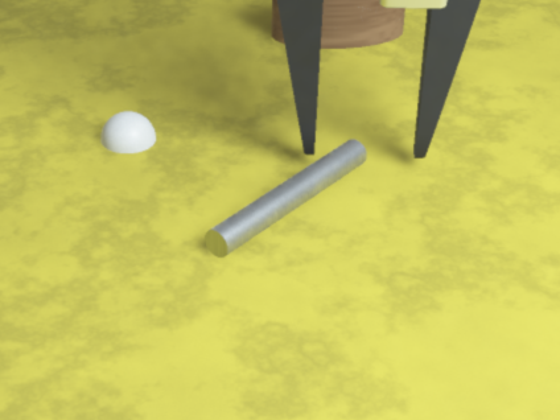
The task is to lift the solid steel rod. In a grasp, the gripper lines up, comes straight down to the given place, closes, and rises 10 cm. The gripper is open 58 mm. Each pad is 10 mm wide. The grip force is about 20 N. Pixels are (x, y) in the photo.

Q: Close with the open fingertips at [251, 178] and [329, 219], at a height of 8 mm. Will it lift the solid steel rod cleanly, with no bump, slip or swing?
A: Yes.
